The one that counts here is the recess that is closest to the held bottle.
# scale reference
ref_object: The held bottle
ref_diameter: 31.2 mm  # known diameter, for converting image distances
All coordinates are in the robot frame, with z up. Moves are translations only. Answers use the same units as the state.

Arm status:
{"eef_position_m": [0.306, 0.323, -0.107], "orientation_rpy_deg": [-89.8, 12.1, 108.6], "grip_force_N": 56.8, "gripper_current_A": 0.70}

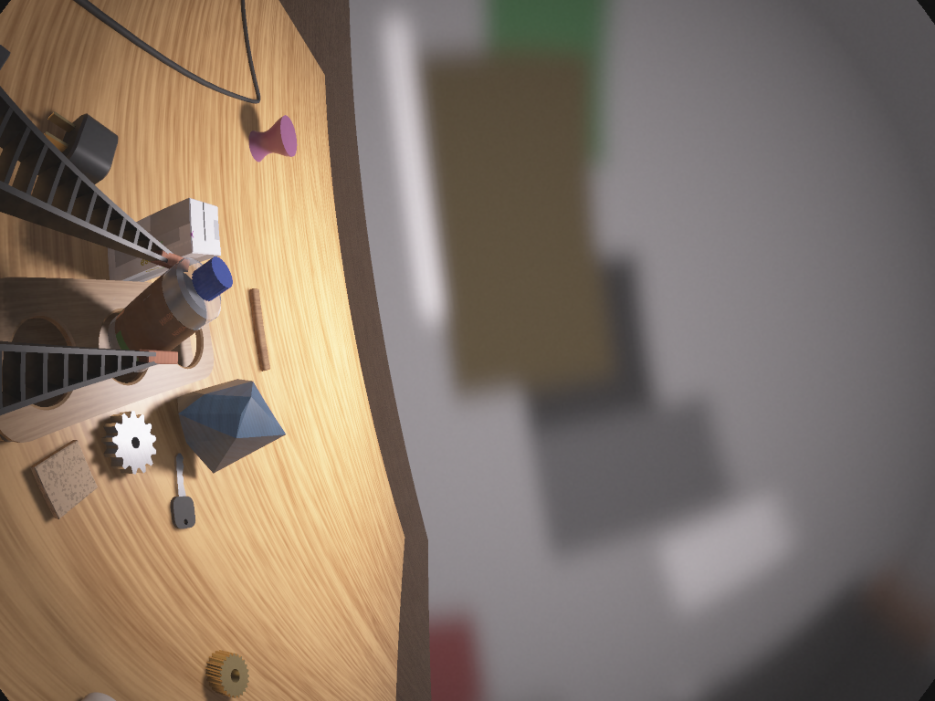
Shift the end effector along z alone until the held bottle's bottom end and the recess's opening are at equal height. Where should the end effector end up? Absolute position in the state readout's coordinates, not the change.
[0.306, 0.323, -0.112]

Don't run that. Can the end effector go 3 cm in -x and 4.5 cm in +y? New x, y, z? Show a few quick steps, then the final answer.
Now at [0.306, 0.323, -0.107]
Move by [-0.030, 0.045, 0.000]
x: 0.306 - 0.030 = 0.276
y: 0.323 + 0.045 = 0.368
z: -0.107 + 0.000 = -0.107
Final answer: [0.276, 0.368, -0.107]
